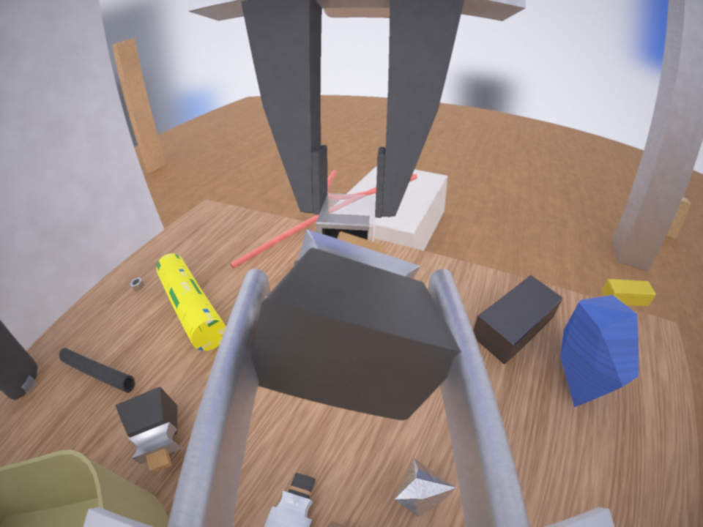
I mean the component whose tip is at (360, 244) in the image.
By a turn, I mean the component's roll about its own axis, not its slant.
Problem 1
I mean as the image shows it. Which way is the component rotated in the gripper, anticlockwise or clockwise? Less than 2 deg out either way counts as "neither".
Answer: clockwise
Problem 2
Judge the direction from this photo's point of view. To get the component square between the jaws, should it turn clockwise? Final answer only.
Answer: no
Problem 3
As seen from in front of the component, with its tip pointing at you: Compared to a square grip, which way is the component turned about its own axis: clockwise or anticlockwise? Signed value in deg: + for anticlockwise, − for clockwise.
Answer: 18
